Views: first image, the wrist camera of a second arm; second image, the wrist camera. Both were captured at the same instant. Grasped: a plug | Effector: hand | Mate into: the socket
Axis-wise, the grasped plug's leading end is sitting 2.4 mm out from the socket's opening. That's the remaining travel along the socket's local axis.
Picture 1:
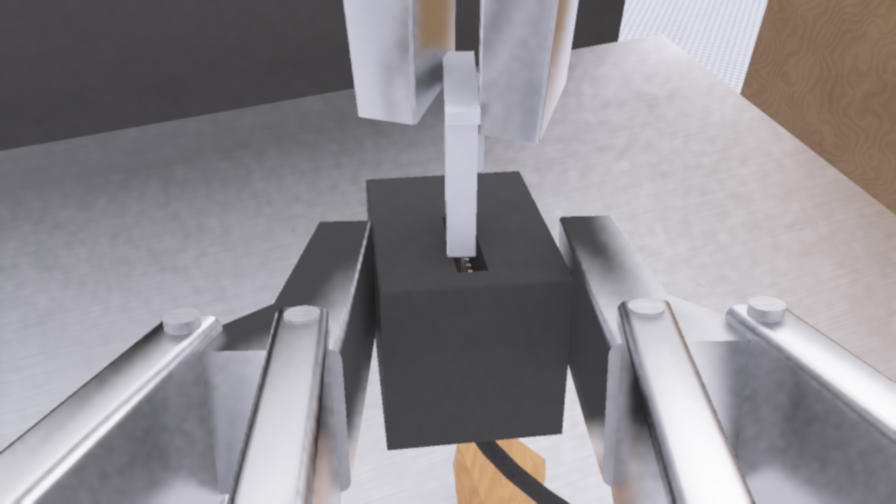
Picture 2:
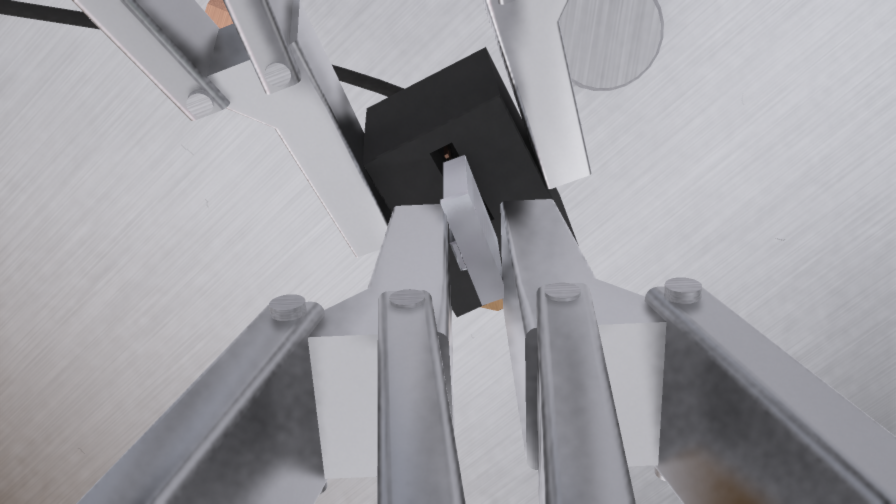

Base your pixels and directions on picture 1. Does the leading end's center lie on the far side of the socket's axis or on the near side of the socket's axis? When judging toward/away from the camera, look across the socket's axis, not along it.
Far side
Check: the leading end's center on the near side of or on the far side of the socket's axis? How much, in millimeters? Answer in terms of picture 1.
Far side, 2.3 mm
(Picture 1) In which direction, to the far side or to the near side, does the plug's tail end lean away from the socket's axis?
Near side
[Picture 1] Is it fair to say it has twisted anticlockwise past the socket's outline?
No
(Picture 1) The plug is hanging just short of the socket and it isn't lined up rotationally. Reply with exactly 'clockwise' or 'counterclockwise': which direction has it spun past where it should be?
clockwise
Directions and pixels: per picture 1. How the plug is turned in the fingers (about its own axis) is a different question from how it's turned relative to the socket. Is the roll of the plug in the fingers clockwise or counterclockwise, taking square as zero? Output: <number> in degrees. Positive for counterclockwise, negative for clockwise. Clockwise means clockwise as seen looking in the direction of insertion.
+18
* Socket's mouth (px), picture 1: (463, 242)
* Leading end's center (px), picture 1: (459, 223)
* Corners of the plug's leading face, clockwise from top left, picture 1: (444, 192), (470, 192), (475, 257), (447, 258)
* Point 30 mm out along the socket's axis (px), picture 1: (465, 69)
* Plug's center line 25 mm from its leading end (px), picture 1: (460, 89)
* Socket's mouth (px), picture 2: (462, 187)
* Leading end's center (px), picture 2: (470, 200)
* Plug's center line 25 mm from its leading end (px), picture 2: (475, 247)
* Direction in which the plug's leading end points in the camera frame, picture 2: [0.00, -0.38, 0.92]
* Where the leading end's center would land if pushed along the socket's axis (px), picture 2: (470, 195)
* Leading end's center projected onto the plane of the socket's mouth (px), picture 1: (459, 235)
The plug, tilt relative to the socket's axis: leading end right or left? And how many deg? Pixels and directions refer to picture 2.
Right, 1°
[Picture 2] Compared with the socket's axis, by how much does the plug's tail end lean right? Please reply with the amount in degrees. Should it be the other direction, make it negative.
-1
